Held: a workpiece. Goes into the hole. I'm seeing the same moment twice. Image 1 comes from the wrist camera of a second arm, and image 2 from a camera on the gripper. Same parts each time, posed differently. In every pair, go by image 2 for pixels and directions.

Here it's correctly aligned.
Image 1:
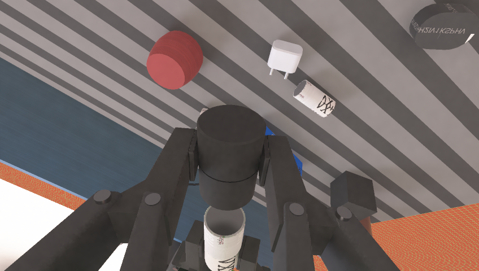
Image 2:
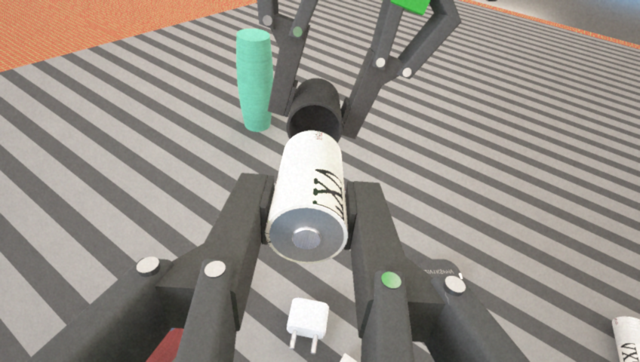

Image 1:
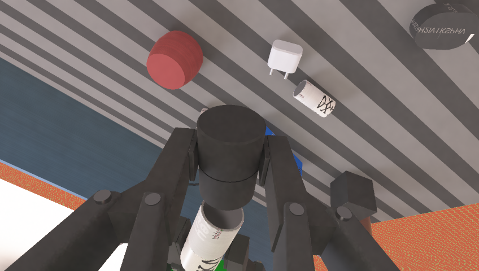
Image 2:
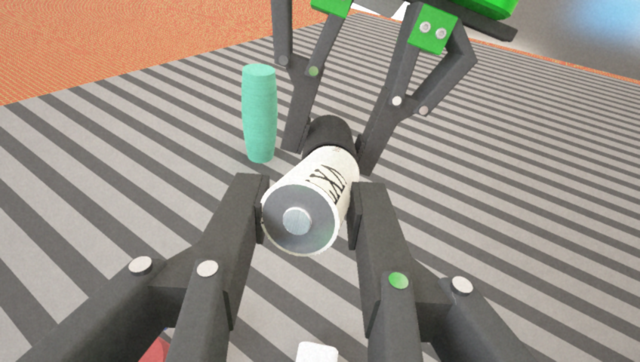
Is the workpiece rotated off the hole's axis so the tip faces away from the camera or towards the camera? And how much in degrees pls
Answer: 12° away

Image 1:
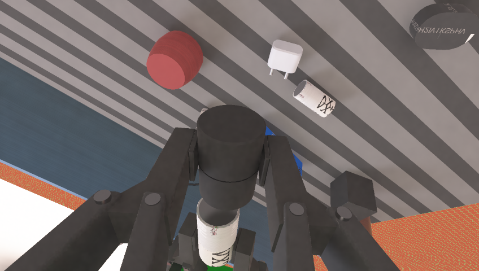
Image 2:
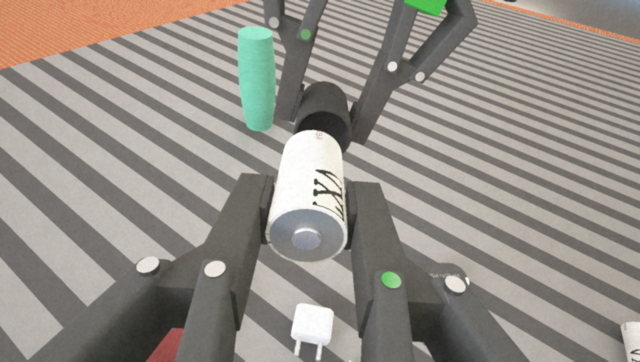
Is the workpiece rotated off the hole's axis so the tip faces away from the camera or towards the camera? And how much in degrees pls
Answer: 0°
